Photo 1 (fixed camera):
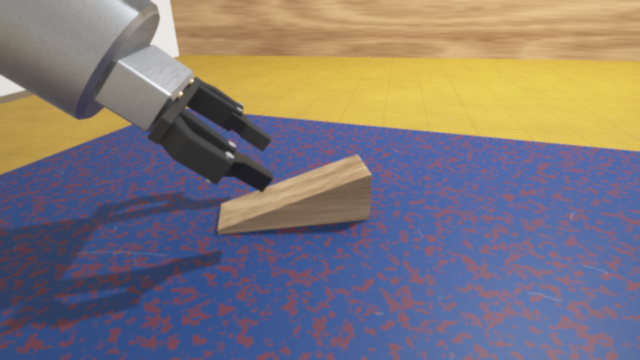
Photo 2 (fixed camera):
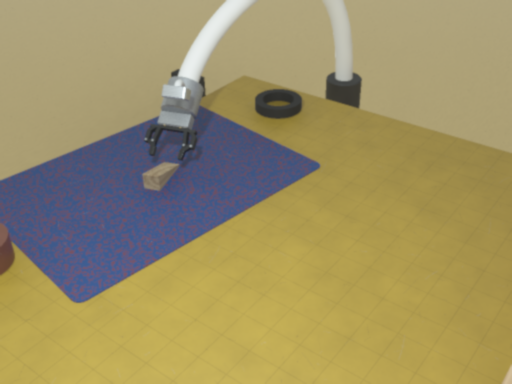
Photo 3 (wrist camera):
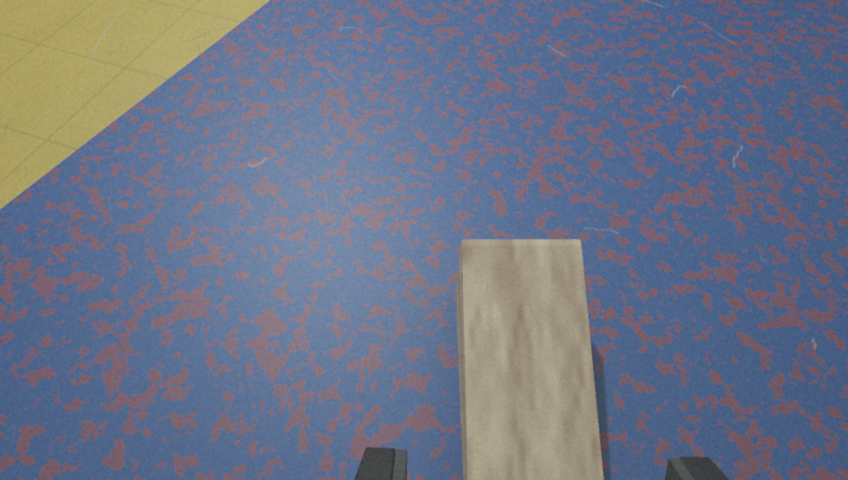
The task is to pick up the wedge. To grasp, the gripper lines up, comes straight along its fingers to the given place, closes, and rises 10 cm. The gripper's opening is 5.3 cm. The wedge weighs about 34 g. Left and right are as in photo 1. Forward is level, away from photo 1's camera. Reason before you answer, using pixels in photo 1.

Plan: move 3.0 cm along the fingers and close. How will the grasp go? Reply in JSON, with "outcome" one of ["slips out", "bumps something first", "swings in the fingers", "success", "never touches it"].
Open fingertips: (300, 169) and (308, 205)
Their height above the table: 1.8 cm
Way in: clear.
The fingers overlap it by 0.6 cm from their tips.
Width at the pads: 3.3 cm
Once gripped, the pads press on it head-on.
Weight: about 34 g
Center of mass: (312, 197)
The pads can hold that.
Answer: {"outcome": "success"}
